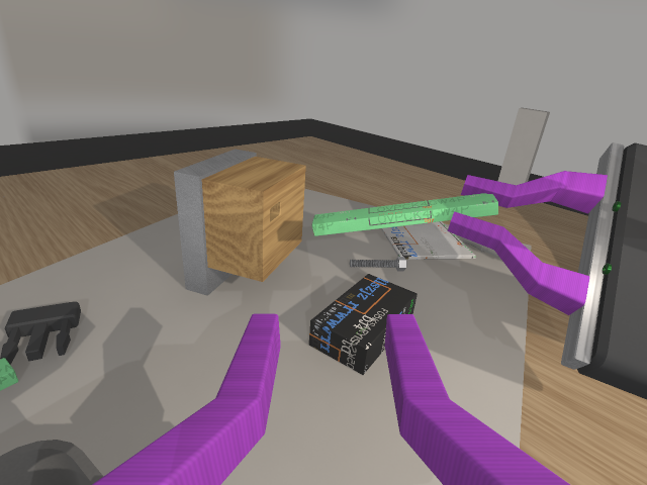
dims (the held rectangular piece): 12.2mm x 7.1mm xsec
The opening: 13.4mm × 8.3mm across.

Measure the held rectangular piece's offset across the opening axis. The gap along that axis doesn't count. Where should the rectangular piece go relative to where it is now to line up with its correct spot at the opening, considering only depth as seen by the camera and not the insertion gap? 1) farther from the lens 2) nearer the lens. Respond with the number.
1
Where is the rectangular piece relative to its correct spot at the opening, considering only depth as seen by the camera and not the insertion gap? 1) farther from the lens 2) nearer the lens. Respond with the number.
2
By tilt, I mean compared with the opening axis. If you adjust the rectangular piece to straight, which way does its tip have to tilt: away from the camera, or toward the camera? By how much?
Away from the camera, 5 degrees
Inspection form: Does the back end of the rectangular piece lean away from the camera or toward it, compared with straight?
The back end leans 5° away from the camera.
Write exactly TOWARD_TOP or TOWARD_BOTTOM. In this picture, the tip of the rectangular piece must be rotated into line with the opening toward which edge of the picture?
TOWARD_TOP
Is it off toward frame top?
No
